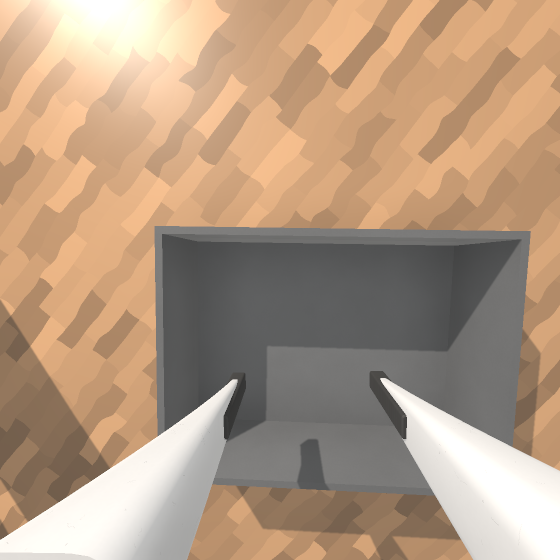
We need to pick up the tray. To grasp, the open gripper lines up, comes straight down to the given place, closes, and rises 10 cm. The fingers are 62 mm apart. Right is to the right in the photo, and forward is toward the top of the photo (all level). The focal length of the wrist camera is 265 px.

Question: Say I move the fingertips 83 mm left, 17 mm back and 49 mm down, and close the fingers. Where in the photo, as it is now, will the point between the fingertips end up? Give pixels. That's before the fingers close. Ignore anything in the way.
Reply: (184, 370)

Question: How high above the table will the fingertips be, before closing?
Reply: 15 mm

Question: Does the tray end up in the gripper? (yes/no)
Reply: yes

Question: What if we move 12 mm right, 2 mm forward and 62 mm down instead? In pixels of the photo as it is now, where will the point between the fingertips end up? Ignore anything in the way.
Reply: (318, 340)

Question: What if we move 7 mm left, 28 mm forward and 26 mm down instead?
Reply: (293, 314)
